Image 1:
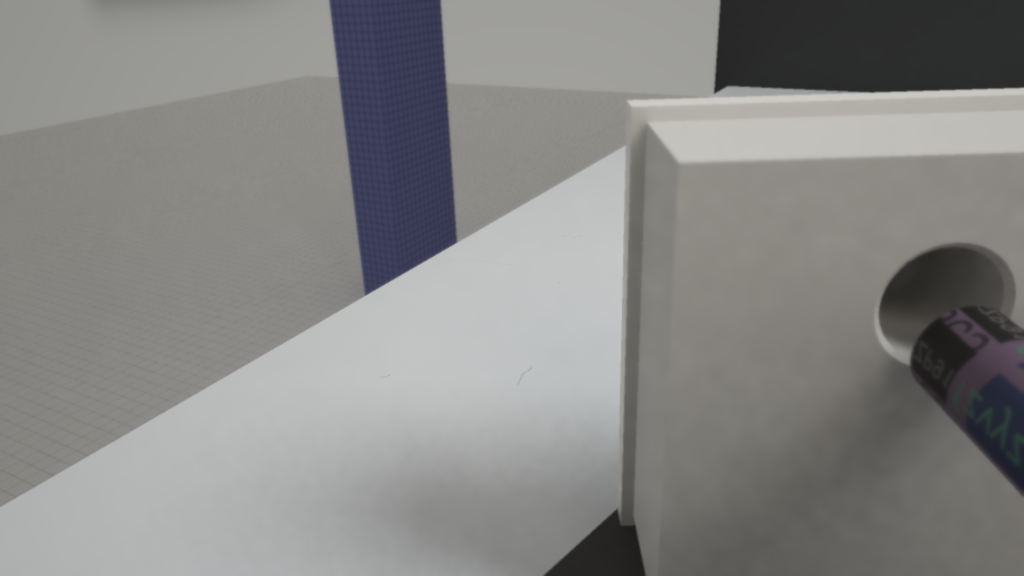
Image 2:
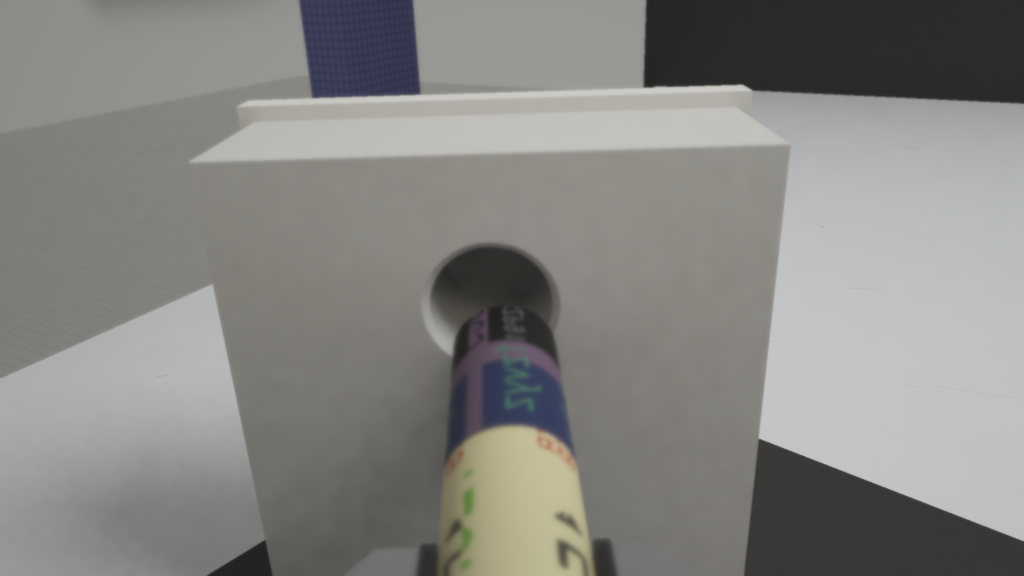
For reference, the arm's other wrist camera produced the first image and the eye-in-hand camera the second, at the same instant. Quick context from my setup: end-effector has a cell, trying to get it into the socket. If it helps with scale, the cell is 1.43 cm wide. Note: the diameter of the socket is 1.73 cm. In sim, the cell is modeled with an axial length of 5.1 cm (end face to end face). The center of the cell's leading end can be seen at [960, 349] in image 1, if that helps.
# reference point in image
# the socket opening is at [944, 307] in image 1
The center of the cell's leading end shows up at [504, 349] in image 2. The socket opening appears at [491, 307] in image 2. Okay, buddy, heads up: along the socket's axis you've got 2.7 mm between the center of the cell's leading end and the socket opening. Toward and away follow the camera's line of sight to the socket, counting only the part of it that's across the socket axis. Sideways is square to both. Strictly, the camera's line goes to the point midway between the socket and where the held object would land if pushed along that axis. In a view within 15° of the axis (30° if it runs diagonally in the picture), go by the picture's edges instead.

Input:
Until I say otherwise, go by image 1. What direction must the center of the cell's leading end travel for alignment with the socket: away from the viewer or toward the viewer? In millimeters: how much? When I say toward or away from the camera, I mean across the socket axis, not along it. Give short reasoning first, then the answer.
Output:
Image 1: leading end at [960, 349], socket at [944, 307]
Image 2: leading end at [504, 349], socket at [491, 307]
Let g be the gap along the axis, d the offset away from image 1's camera, and s the offset downward in image 1
s ≈ 2.9 mm
In image 1 it looks 5.3 mm out along the axis: 0.62 g + 0.79 d - 0.02 s = 5.3
In image 2 it looks 2.4 mm across the axis (right is positive): 0.84 d - 0.54 s = 2.4
Solving: g = 2.6 mm, d = 4.7 mm
Final answer: toward, 4.7 mm
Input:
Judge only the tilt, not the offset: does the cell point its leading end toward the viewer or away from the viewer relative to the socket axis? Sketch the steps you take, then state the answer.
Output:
If it were straight, the cell would be seen about 40° from end-on
It's seen about 44° from end-on
Its back end leans 44 - 40 = 4° away from the viewer, so its leading end points toward the viewer
Final answer: toward
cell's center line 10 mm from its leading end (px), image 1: [1005, 391]
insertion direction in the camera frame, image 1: [0.00, -0.39, 0.92]
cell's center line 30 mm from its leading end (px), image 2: [511, 502]
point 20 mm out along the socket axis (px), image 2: [484, 381]
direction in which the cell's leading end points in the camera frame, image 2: [-0.05, -0.43, 0.90]
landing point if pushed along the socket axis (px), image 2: [505, 340]
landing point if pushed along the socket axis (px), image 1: [950, 340]
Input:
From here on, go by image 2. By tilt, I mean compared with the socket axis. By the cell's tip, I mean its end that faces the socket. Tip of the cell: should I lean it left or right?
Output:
Right.
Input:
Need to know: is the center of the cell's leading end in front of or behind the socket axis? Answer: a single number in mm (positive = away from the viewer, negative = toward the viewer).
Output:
+5.1
